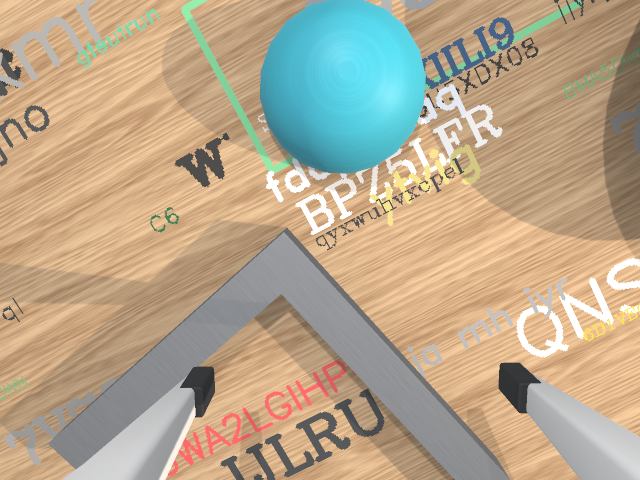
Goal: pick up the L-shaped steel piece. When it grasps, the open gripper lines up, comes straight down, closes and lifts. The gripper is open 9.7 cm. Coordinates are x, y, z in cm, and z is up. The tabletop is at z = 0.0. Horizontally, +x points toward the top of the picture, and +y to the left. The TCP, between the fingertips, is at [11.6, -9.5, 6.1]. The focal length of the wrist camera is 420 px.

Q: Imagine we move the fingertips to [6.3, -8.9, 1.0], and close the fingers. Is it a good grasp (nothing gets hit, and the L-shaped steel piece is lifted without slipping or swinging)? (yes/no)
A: no

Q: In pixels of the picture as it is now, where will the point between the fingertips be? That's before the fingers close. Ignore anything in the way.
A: [334, 431]

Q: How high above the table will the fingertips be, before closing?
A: 1.0 cm
